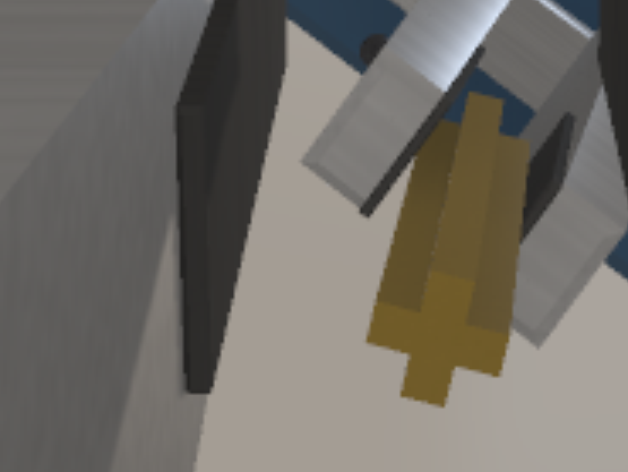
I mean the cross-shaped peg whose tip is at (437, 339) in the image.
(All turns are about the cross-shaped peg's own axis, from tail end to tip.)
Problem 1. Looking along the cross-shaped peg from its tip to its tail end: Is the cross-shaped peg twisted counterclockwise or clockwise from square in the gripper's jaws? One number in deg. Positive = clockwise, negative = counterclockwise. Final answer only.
-22.1
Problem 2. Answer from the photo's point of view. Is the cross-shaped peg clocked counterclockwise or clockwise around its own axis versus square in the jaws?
counterclockwise
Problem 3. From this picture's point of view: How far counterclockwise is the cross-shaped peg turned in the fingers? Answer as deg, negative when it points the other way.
22.1
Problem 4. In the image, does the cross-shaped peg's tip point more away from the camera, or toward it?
toward
